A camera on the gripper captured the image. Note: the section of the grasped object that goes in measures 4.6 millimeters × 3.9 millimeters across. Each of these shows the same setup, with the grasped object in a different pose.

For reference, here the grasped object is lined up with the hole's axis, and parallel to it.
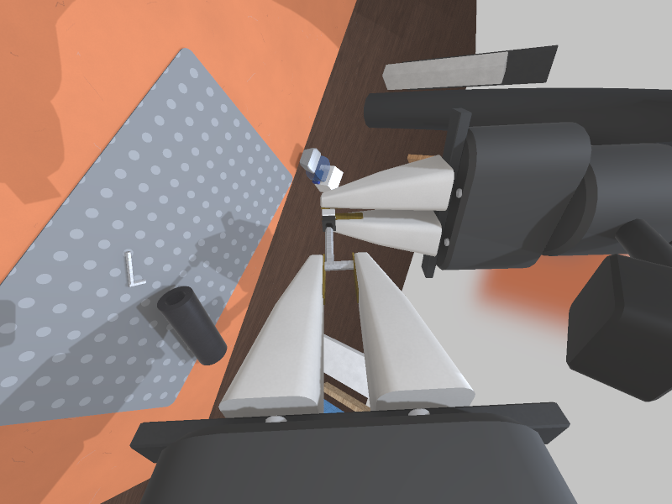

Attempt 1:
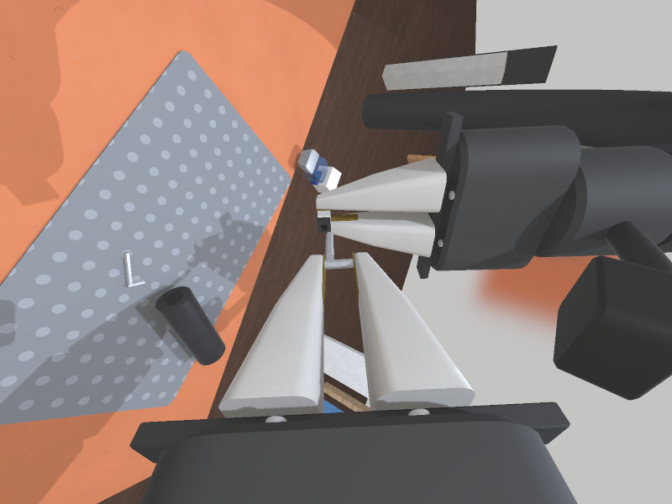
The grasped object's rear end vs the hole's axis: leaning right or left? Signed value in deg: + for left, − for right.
+0.8
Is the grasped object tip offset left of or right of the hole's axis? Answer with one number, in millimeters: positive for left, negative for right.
-3.4
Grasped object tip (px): [329, 234]
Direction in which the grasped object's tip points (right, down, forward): [-0.02, -0.50, 0.87]

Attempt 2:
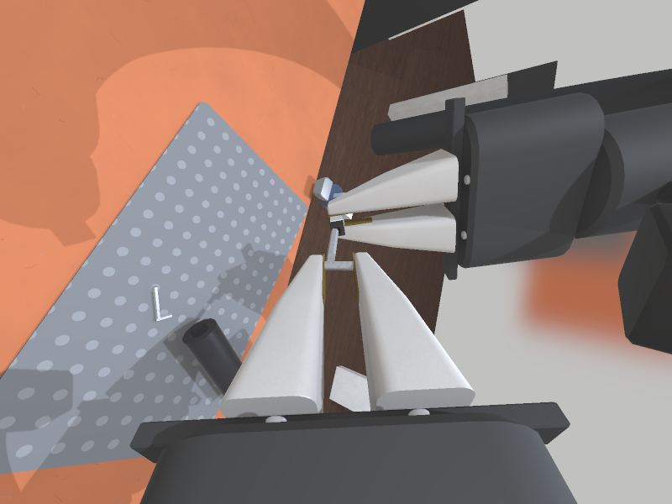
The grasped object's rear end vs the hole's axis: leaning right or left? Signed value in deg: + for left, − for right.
+4.4
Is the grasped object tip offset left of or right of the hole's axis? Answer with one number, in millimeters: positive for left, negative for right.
+1.5
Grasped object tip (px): [334, 231]
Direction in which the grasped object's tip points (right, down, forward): [0.08, -0.57, 0.82]
